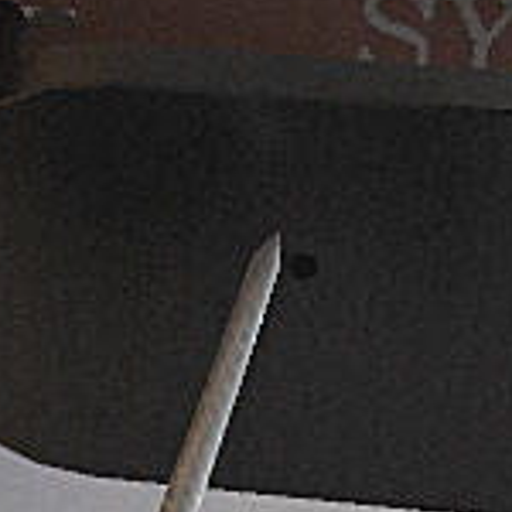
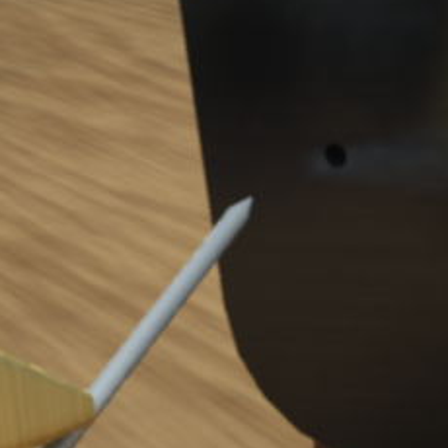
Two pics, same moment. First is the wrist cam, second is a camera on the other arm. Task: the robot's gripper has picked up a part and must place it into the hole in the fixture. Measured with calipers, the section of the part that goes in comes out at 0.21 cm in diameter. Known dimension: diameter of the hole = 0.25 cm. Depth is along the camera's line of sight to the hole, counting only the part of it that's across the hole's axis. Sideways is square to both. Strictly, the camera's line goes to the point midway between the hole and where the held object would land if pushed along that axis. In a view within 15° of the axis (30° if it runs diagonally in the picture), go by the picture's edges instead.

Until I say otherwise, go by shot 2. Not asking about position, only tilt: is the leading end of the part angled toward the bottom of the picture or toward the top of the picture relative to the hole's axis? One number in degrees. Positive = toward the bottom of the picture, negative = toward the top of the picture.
-15
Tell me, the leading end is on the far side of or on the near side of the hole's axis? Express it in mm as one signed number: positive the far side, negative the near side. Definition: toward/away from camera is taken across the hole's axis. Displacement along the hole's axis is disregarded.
+7.6
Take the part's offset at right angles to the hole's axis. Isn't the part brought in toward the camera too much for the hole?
No
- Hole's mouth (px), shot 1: (303, 266)
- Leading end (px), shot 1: (275, 234)
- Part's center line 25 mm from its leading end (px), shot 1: (185, 491)
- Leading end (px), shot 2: (250, 199)
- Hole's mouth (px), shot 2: (335, 155)
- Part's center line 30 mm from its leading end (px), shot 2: (112, 377)
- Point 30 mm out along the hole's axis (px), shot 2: (168, 246)
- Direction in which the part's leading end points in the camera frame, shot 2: [0.25, -0.51, 0.82]
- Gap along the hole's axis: 5.6 mm
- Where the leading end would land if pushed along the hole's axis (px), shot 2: (279, 183)
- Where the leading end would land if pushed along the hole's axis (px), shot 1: (273, 192)
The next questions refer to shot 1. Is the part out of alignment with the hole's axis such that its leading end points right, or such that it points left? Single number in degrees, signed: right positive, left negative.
+15
